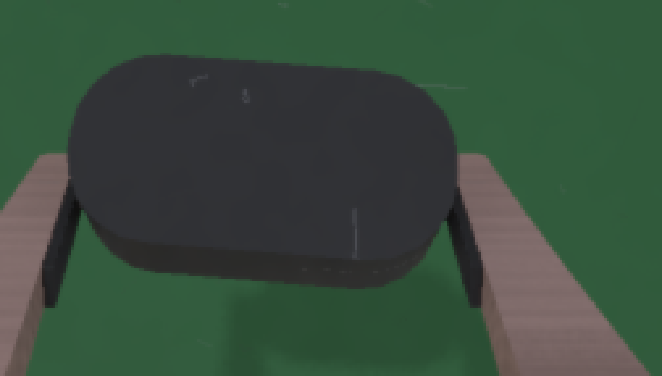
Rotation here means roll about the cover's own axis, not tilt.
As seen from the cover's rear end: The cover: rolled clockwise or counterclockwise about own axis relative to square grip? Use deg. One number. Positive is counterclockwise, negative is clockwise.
-5
